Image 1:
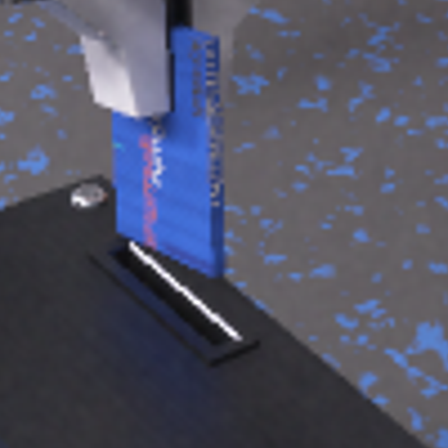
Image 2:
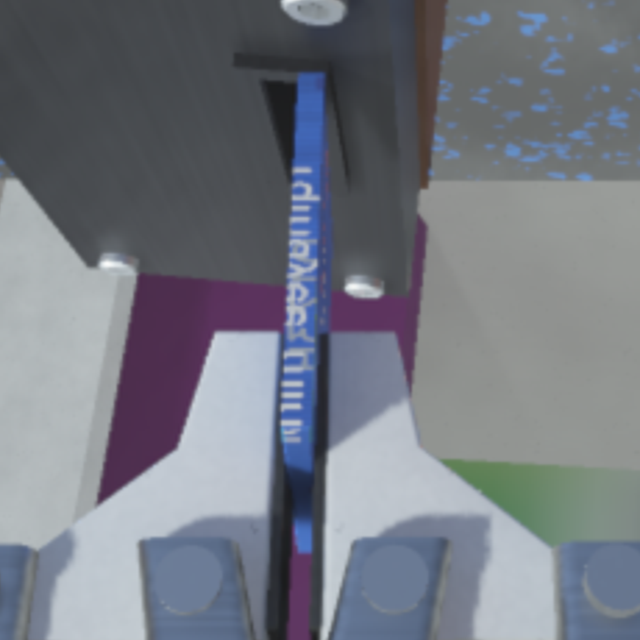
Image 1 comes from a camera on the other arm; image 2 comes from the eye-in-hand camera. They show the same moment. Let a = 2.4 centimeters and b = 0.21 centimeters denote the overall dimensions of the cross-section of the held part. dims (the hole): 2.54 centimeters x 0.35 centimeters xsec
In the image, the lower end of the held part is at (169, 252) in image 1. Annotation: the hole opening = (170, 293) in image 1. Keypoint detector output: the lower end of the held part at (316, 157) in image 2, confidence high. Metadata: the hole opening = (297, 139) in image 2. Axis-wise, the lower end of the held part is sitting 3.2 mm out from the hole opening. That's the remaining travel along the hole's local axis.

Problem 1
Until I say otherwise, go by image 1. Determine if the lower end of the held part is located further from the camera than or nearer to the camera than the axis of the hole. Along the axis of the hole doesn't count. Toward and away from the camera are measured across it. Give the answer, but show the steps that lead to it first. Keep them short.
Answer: Image 1: leading end at (169, 252), hole at (170, 293)
Image 2: leading end at (316, 157), hole at (297, 139)
Let g be the gap along the axis, d the offset away from image 1's camera, and s the offset to the right in image 1
s ≈ -0.2 mm
In image 1 it looks 5.5 mm out along the axis: 0.81 g + 0.59 d = 5.5
In image 2 it looks 1.4 mm out along the axis: 0.93 g - 0.33 d + 0.16 s = 1.4
Solving: g = 3.3 mm, d = 4.8 mm
So: Further
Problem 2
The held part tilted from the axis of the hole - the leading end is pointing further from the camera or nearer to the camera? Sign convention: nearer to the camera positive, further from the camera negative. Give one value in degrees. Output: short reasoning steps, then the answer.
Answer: If it were straight, the held part would be seen about 55° from end-on
It's seen about 71° from end-on
Its tail end leans 71 - 55 = 16° further from the camera, so its leading end points nearer to the camera
So: +16
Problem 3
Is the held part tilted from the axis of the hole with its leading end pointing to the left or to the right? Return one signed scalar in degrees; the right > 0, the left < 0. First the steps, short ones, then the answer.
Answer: Leading end at (169, 252)
10 mm back along its center line: (166, 183)
If it were straight, that would be at (170, 191)
The difference has a component of 4.1 px to the left
At about 7.47 px/mm, that's 4.1 / 7.47 = 0.5 mm
Its tail end leans asin(0.5 / 10) = 3° that way, so its leading end points to the right
So: +3
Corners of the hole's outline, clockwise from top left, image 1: (109, 252), (130, 244), (236, 336), (214, 345)
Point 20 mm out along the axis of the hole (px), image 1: (172, 168)
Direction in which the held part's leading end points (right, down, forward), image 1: [0.01, 0.94, 0.34]
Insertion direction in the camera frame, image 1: [-0.06, 0.82, 0.58]
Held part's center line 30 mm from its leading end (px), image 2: (304, 471)
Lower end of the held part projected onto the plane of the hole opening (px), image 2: (321, 124)
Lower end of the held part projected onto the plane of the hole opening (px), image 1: (169, 272)
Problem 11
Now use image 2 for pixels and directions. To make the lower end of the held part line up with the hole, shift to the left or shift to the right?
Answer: Left
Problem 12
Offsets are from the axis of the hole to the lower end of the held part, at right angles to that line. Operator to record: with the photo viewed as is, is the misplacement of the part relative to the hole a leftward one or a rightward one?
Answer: Rightward
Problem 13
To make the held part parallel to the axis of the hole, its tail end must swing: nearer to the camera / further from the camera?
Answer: Further
